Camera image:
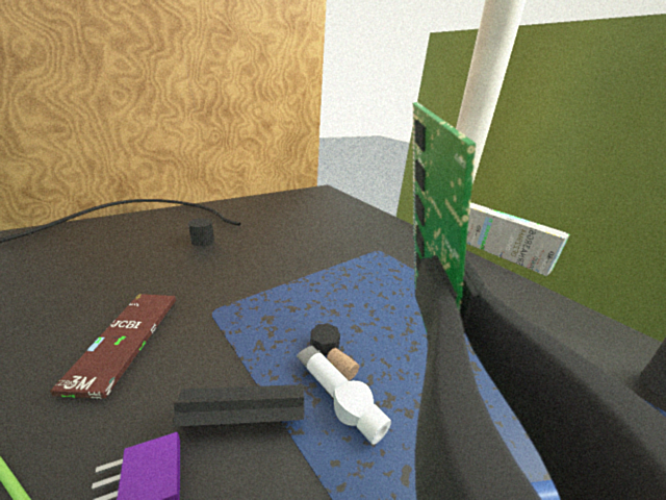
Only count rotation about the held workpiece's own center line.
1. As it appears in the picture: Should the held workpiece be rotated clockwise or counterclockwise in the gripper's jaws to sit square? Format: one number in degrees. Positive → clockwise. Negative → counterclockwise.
9
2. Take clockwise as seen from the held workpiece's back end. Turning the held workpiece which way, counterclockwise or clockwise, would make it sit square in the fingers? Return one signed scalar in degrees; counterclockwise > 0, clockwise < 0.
-9
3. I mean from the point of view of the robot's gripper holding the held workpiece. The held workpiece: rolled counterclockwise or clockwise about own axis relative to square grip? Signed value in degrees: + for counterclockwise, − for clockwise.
9
